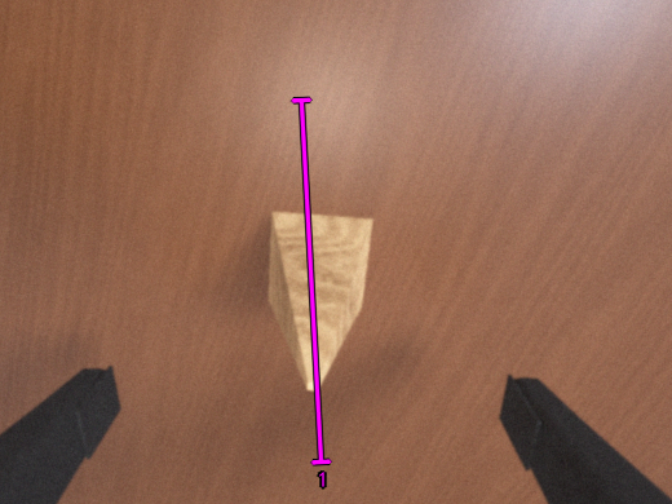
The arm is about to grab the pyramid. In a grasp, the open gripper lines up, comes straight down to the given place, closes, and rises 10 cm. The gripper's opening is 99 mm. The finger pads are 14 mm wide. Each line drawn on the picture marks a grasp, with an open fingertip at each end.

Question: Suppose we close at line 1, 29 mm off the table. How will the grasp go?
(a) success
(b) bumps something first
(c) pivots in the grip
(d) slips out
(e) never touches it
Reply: a
